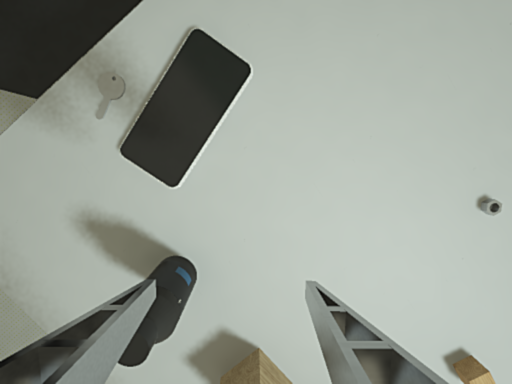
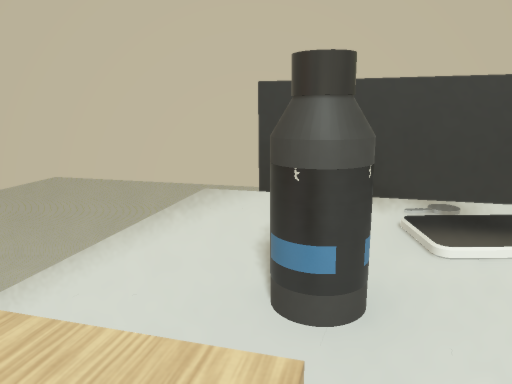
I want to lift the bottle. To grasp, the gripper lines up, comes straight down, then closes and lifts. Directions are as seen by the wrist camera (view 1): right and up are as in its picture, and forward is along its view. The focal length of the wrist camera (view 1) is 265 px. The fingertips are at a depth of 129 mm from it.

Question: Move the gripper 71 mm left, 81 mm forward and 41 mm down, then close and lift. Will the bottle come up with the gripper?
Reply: No

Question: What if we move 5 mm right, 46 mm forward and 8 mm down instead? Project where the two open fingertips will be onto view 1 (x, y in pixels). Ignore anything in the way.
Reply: (189, 274) and (299, 275)

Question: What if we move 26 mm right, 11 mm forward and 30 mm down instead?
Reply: (212, 336) and (349, 337)
